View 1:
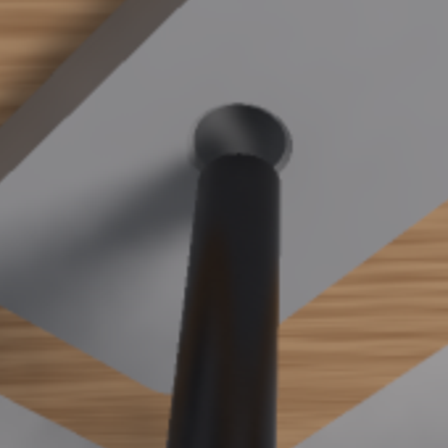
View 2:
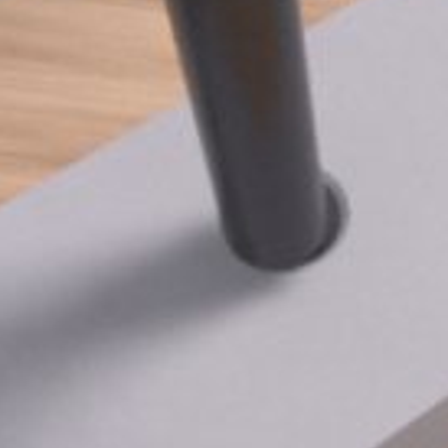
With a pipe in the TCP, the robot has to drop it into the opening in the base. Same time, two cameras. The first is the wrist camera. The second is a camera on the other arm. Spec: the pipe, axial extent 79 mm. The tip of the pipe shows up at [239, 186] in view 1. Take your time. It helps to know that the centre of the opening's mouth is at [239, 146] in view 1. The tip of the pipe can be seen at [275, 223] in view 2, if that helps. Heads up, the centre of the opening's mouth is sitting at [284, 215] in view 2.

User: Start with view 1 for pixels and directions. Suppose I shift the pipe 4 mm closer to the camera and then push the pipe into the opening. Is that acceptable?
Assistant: Yes. It's already straight, so go ahead.
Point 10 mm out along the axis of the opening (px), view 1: [236, 188]
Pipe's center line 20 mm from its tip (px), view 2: [259, 141]
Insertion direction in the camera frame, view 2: [-0.02, 0.53, 0.85]
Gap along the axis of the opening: 5 mm
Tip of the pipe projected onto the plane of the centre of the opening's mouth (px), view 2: [278, 241]
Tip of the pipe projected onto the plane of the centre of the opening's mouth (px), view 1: [241, 165]
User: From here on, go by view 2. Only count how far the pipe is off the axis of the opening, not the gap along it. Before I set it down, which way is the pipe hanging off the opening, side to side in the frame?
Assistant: Left
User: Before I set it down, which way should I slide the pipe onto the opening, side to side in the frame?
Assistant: Right
